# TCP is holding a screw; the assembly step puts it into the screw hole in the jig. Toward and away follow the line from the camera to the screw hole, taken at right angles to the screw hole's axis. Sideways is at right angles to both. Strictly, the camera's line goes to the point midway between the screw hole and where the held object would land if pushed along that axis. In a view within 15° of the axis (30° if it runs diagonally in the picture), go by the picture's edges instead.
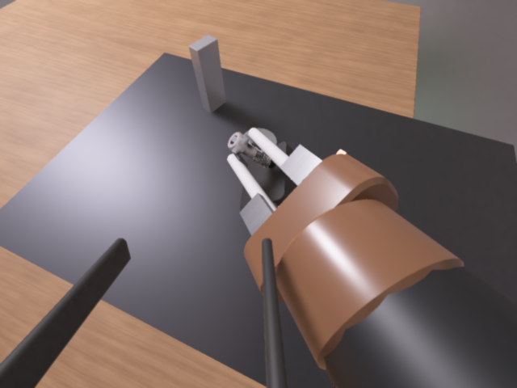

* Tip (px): (266, 163)
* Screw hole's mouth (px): (272, 163)
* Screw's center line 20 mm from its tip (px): (253, 153)
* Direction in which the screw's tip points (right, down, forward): [0.70, 0.38, 0.60]
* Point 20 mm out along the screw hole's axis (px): (260, 153)
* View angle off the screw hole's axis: 53°
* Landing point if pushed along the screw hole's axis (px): (271, 166)
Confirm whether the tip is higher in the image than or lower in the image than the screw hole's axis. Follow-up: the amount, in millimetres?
4.0 mm lower
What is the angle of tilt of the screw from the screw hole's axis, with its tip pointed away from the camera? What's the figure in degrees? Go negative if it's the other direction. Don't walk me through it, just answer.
-1
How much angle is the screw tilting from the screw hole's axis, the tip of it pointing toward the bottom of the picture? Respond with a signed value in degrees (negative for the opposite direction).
-3
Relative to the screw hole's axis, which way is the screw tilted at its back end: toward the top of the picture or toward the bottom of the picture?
Down
